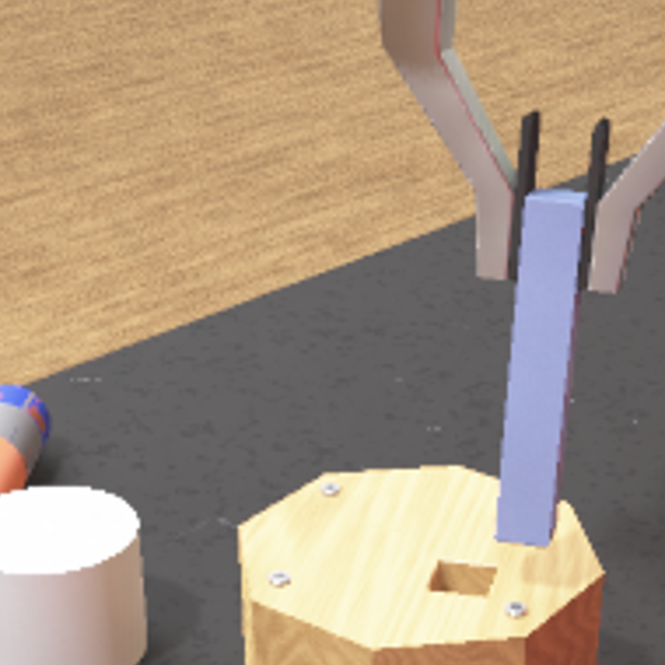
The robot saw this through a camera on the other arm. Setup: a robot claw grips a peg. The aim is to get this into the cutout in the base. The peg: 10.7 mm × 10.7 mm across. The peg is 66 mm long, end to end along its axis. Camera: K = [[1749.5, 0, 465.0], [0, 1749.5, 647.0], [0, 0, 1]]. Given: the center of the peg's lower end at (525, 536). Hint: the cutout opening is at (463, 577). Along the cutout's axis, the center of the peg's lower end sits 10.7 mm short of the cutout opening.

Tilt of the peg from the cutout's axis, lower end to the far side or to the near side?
Near side

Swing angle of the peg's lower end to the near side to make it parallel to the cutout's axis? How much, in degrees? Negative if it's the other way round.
-9.6

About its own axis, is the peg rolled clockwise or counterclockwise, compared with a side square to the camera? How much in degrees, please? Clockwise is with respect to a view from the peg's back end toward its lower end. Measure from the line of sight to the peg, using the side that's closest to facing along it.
Hard to tell from this view: somewhere between 25.0 degrees clockwise and 5.0 degrees counterclockwise. I'd look again from closer, or from another side.

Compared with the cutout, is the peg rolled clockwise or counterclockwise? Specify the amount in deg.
Hard to tell from this view: probably between 24.0 degrees clockwise and 6.0 degrees counterclockwise. I'd look again from closer, or from another side.

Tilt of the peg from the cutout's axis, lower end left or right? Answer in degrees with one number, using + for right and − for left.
-2.6

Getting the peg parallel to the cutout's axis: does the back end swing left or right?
Left

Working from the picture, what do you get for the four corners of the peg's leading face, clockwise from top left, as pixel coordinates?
(505, 525), (552, 532), (545, 548), (497, 541)

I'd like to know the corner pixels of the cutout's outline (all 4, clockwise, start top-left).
(439, 558), (498, 566), (487, 596), (426, 588)

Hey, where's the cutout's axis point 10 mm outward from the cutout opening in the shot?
(464, 533)

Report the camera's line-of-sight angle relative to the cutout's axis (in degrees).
59.1

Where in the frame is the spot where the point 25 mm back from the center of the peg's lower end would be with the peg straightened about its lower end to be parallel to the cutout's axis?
(531, 420)

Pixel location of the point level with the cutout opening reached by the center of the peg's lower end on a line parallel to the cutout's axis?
(522, 583)
